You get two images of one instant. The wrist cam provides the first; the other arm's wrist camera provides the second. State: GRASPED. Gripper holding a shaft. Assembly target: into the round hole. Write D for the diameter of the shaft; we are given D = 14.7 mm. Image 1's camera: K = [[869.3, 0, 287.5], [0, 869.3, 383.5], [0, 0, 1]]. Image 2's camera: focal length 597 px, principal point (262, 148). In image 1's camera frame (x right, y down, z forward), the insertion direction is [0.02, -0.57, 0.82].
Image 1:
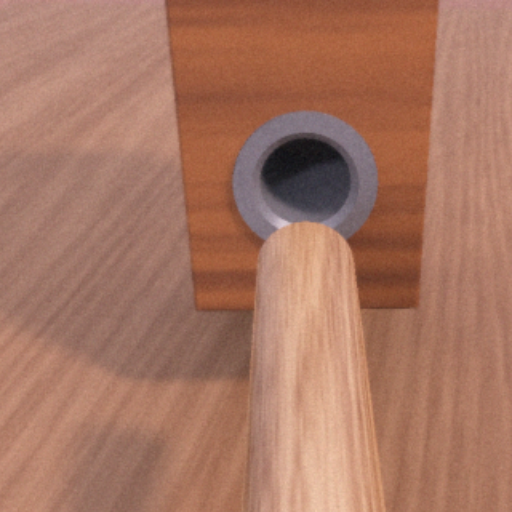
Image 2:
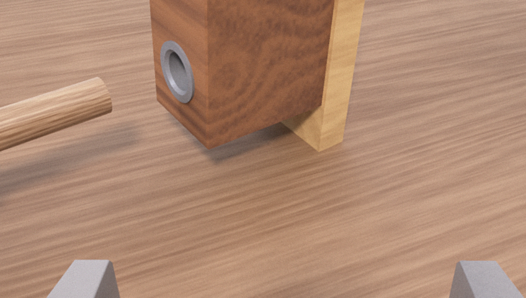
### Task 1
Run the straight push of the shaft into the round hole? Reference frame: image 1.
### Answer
Yes. It's lined up and straight, so guide it straight in.
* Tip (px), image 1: (305, 266)
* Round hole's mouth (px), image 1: (305, 185)
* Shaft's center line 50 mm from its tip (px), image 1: (312, 488)
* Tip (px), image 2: (103, 95)
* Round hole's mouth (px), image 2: (175, 72)
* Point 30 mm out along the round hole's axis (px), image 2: (108, 93)
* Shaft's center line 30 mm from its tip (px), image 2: (27, 120)
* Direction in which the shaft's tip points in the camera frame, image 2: [0.80, -0.35, 0.49]
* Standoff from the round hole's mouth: 32.3 mm
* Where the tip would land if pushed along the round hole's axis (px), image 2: (175, 72)
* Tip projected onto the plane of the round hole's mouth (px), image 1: (305, 186)
